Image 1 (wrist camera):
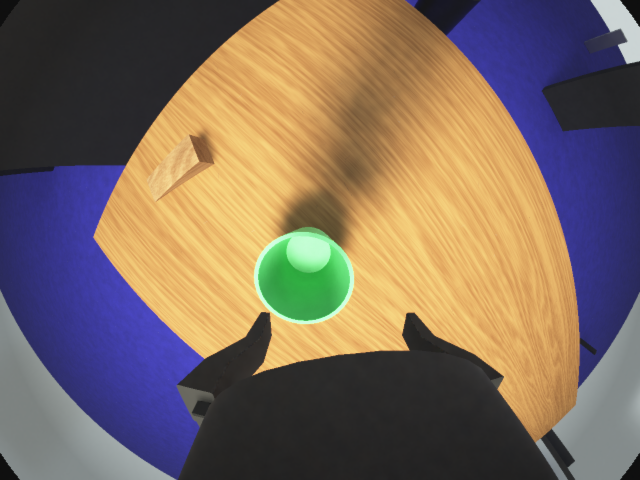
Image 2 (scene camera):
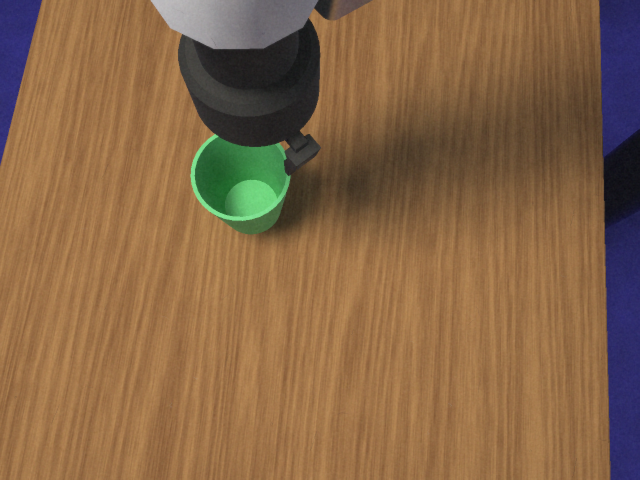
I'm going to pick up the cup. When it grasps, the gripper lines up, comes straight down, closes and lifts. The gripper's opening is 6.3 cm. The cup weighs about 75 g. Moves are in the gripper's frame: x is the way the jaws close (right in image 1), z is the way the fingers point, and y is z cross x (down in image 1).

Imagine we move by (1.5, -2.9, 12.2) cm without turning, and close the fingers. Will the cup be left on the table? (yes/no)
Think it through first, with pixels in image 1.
Open fingertips: (312, 221) and (380, 223)
Their height above the table: 6.5 cm
Way in: a finger hits the cup at (310, 235).
Answer: yes
